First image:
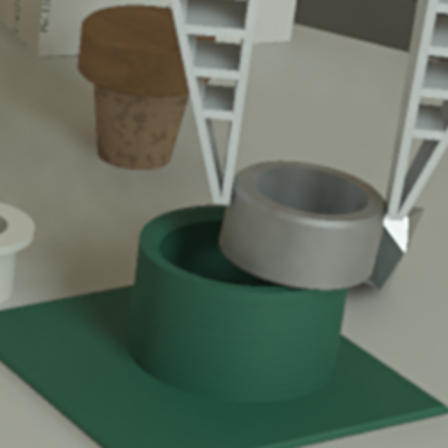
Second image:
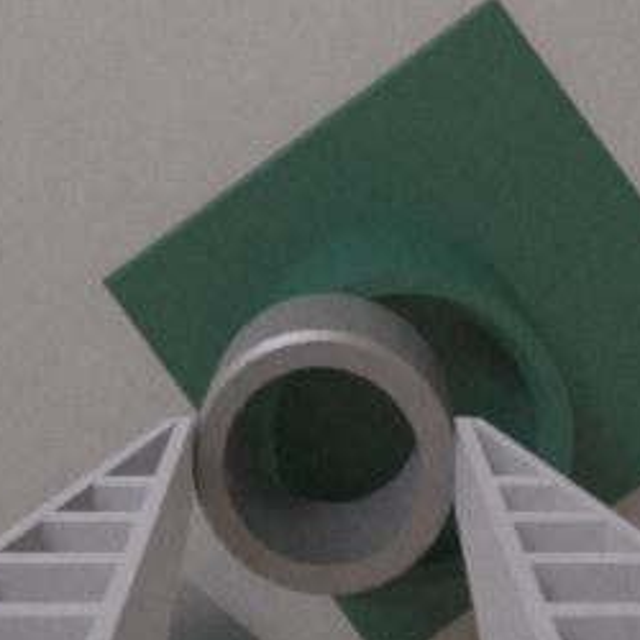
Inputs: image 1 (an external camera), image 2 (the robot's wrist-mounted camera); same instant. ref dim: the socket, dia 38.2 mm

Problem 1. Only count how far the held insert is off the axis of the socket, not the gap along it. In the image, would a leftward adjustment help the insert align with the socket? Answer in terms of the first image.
Yes
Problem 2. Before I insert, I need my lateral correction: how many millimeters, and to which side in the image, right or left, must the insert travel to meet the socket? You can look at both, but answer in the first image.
11.1 mm, left
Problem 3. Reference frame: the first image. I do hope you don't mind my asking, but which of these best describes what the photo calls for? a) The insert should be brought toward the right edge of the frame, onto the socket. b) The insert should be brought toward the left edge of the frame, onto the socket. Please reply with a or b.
b
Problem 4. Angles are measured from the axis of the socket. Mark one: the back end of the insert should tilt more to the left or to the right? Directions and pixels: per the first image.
left
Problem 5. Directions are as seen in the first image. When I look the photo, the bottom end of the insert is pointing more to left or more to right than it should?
left
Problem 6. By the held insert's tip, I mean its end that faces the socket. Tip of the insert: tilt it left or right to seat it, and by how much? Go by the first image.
Right by 4.1°
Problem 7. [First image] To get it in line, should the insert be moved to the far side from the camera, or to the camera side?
To the far side from the camera, 3.8 mm.
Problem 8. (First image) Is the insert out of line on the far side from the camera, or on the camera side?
On the camera side, 3.8 mm.
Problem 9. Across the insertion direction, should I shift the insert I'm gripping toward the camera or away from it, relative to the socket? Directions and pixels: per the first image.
I should shift it away from the camera.
